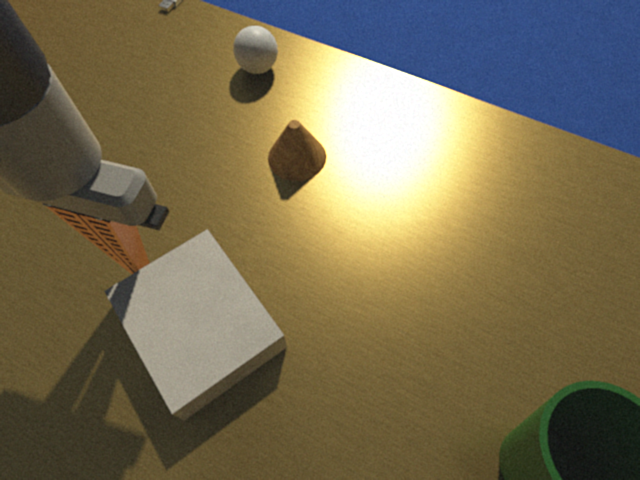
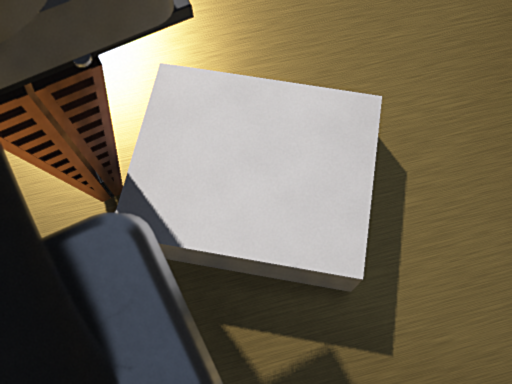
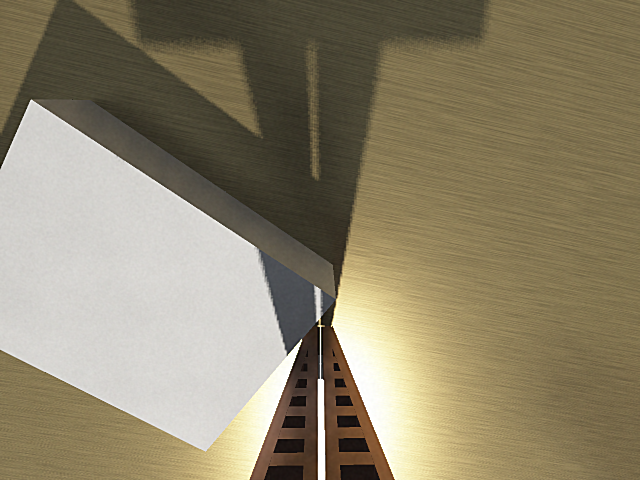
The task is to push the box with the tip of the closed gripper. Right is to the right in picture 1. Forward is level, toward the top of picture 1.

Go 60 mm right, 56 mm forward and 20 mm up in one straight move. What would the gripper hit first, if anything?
Nothing
